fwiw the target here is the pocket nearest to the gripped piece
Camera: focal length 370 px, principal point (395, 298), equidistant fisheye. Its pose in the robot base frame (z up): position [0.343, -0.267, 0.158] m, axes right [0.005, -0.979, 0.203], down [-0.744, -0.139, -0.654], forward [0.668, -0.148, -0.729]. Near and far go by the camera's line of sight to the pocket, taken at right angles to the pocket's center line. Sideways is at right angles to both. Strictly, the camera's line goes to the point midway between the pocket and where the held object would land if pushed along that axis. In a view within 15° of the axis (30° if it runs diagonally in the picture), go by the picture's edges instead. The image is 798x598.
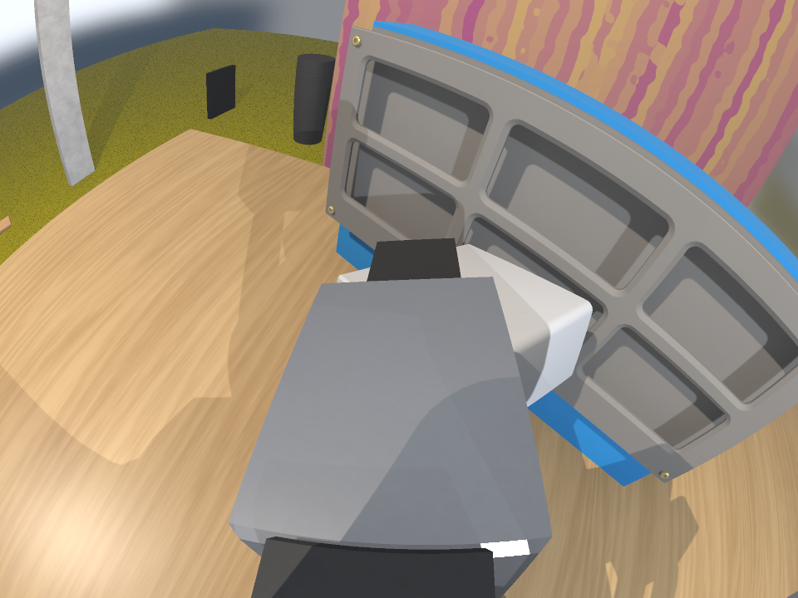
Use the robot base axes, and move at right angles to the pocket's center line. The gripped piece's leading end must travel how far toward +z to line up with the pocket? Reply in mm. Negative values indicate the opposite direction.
-0.1
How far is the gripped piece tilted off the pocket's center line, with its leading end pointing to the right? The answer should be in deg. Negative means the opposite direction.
17.5
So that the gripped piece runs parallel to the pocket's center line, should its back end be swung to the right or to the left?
right
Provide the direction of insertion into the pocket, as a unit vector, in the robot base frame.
[0.75, -0.66, 0.00]
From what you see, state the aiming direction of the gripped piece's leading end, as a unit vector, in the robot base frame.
[0.52, -0.86, -0.02]
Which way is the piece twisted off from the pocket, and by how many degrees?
Counterclockwise, 22.2°
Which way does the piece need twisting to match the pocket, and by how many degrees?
Clockwise, 22.2°
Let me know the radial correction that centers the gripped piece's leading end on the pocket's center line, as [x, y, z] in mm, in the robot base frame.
[1.7, 2.0, -0.1]
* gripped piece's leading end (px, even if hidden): (517, 305)
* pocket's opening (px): (522, 289)
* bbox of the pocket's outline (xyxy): [449, 214, 606, 359]
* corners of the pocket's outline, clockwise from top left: (474, 214), (606, 311), (562, 359), (449, 272)
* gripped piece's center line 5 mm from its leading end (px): (508, 309)
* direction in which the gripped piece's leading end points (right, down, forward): [0.84, -0.25, 0.48]
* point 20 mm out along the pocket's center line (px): (497, 316)
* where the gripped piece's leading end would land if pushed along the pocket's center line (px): (527, 293)
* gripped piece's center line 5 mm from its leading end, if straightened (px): (511, 312)
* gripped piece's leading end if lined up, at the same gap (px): (511, 301)
